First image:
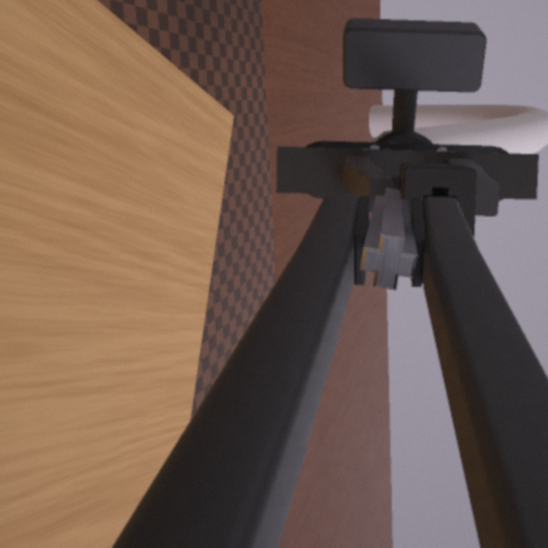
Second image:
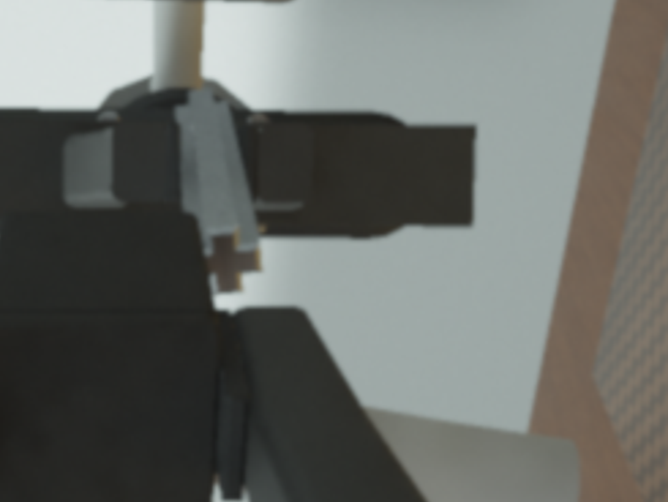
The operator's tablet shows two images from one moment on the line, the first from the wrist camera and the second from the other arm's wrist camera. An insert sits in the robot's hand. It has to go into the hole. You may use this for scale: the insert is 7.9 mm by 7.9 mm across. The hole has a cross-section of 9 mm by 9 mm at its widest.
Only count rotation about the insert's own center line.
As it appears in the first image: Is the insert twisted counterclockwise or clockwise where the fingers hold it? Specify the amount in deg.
7.3° clockwise
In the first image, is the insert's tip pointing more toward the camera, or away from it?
away
